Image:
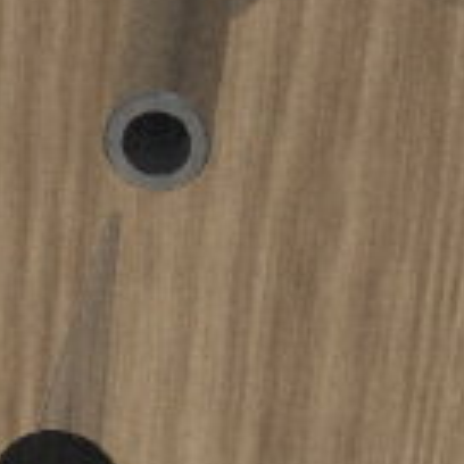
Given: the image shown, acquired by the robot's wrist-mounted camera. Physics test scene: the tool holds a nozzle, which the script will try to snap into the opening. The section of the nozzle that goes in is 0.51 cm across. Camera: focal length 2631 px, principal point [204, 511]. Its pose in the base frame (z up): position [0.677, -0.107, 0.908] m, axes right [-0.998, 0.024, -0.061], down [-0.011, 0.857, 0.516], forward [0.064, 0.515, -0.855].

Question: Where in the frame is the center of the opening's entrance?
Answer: [156, 144]
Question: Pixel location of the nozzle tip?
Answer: [114, 216]
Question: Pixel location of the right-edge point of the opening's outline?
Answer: [191, 151]
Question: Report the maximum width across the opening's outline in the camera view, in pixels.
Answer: 70 px
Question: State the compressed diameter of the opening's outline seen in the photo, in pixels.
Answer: 64 px
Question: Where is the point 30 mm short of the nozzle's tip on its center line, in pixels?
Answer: [75, 400]
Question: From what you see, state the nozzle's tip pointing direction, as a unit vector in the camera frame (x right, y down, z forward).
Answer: [0.06, -0.52, 0.85]
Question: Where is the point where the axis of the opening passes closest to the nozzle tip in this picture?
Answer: [149, 182]
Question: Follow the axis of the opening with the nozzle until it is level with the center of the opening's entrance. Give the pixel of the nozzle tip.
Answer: [122, 177]
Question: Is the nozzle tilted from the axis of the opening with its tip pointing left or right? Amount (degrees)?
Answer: 0 degrees
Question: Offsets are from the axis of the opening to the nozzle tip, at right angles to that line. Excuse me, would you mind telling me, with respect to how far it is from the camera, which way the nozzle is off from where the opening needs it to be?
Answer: Too far from the camera
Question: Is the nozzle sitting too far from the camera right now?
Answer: Yes
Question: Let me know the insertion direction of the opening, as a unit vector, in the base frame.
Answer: [0.00, 0.00, -1.00]
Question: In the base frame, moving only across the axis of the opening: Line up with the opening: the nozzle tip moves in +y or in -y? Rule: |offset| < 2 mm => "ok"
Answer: -y
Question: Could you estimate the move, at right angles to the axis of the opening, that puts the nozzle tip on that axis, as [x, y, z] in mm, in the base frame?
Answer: [-2.9, -3.0, 0.0]
